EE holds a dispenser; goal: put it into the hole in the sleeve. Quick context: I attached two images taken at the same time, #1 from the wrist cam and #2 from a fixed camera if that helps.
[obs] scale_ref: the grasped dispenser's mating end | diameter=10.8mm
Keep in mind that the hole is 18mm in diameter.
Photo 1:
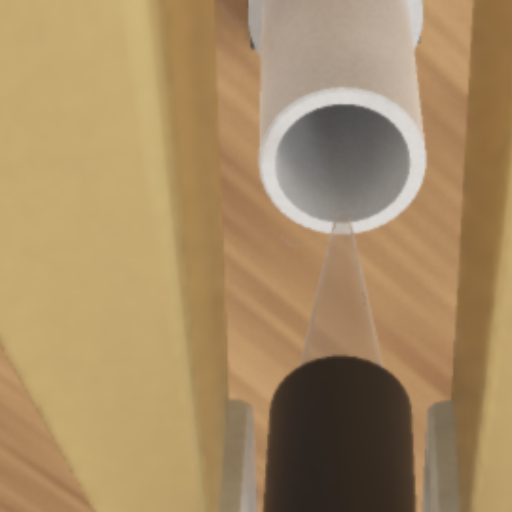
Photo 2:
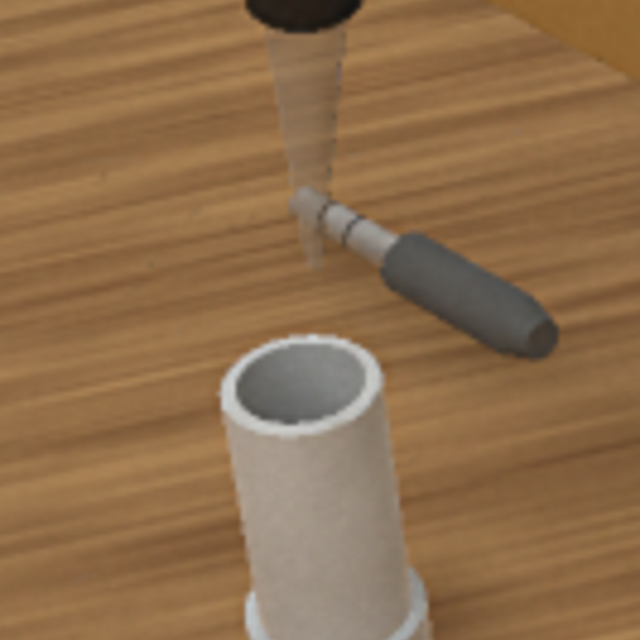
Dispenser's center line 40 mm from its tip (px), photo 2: [304, 6]
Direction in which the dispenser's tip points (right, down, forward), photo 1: [0.00, -0.65, 0.76]
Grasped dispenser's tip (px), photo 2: [314, 264]
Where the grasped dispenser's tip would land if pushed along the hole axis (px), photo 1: [338, 133]
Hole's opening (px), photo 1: [342, 165]
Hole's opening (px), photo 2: [300, 382]
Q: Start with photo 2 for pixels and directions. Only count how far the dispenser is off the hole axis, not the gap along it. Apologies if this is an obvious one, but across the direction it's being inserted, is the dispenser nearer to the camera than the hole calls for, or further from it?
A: nearer
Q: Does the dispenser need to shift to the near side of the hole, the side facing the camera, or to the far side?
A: far
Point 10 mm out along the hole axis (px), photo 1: [344, 206]
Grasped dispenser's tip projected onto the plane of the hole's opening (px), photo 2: [332, 388]
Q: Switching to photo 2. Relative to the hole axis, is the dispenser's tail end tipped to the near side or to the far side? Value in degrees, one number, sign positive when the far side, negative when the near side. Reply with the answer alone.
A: -1
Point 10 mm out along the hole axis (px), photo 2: [291, 324]
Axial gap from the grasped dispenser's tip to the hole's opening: 20.8 mm
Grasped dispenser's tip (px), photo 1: [342, 222]
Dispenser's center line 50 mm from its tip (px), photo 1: [340, 467]
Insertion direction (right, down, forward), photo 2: [0.15, 0.77, 0.62]
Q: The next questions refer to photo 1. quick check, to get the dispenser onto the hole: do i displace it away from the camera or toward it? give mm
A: away from the camera, 4.8 mm
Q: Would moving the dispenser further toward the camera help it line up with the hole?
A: No
